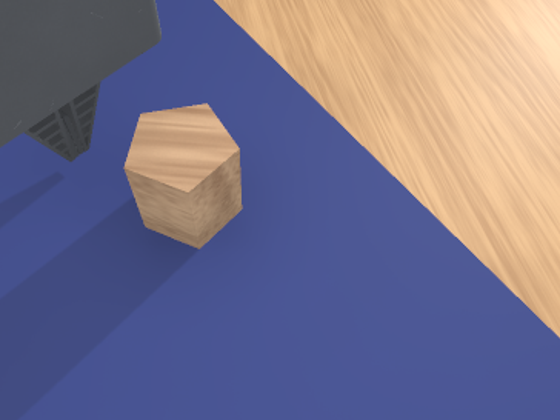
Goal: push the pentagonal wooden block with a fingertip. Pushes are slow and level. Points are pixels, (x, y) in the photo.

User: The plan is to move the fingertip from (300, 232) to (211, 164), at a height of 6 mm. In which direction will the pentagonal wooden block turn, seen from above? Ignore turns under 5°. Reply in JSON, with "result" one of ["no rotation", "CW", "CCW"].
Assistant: {"result": "CCW"}

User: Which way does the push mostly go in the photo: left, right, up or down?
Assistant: left
